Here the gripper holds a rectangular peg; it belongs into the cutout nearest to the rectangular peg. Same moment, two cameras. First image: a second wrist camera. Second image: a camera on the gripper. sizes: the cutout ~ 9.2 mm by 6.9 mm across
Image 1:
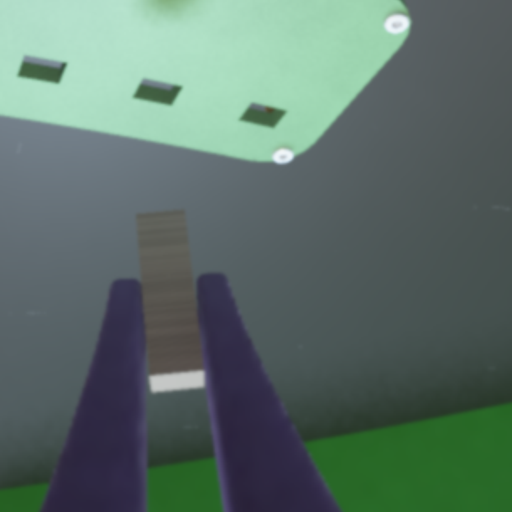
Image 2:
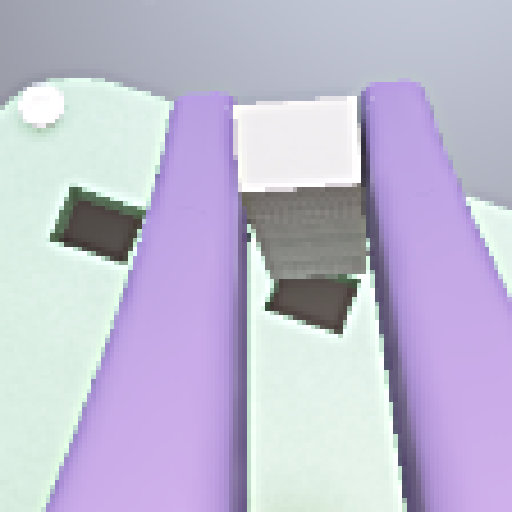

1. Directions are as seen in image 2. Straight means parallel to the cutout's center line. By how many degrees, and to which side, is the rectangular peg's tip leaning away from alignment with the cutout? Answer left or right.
2 degrees, right
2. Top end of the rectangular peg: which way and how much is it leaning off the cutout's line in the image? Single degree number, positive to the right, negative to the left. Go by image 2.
-2°
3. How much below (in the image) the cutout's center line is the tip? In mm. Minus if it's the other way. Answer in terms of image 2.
+4.1
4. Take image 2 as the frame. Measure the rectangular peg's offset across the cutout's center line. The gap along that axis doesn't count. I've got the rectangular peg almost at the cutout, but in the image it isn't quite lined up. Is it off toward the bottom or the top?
bottom
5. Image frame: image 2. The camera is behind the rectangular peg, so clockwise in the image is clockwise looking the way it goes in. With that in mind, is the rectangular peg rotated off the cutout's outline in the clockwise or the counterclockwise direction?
It's rotated off in the counterclockwise direction.
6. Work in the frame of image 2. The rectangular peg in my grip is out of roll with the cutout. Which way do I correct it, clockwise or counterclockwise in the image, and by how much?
Clockwise, by 23°.
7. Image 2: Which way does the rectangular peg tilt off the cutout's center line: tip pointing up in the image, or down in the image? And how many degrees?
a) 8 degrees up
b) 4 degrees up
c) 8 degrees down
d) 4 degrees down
b
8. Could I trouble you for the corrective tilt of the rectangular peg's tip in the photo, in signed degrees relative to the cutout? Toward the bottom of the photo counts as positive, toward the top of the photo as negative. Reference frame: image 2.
+4°
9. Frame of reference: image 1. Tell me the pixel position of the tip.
(160, 221)
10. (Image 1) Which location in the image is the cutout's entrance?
(157, 92)
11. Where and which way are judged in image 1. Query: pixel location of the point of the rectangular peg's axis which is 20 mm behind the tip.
(170, 316)
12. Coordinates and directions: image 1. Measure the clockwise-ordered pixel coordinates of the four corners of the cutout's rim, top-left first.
(142, 77), (183, 86), (171, 106), (131, 97)
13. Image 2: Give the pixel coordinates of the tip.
(317, 241)
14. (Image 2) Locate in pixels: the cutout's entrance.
(312, 294)
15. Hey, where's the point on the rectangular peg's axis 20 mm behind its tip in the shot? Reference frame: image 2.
(305, 186)
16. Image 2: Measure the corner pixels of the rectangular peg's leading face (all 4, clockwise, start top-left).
(265, 210), (363, 202), (368, 272), (270, 280)
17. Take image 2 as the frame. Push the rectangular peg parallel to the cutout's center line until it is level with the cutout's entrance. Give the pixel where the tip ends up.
(321, 330)
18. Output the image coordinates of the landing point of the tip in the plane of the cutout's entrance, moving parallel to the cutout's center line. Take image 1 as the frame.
(153, 79)
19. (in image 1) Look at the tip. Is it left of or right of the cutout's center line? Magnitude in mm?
0.7 mm left
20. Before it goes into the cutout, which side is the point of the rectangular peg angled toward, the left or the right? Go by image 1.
It's angled toward the left.
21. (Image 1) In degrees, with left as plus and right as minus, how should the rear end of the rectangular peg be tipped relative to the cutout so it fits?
+2°
